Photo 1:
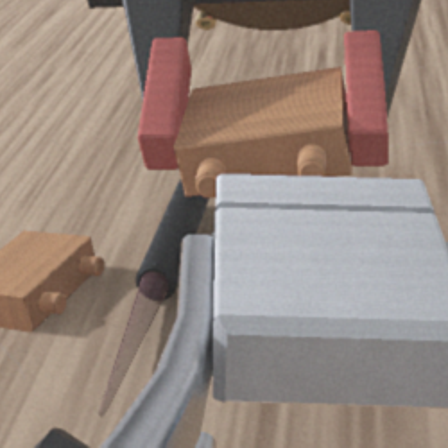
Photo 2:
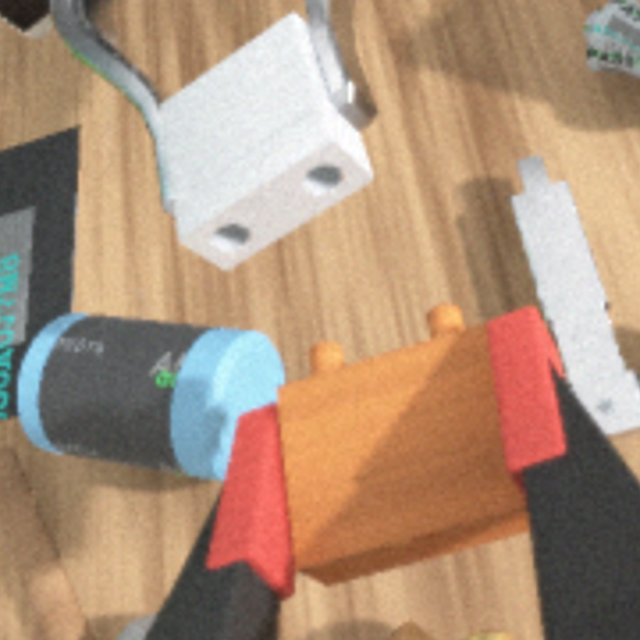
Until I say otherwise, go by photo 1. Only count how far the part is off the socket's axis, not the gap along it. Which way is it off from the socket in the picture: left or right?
Left
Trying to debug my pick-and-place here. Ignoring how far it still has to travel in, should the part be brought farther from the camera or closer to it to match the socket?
Closer
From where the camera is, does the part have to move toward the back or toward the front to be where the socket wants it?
front
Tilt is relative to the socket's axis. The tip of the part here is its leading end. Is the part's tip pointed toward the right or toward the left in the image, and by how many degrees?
Toward the left, 6°
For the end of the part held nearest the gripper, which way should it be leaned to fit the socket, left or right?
left
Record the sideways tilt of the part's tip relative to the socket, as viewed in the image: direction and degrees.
Left, 6°
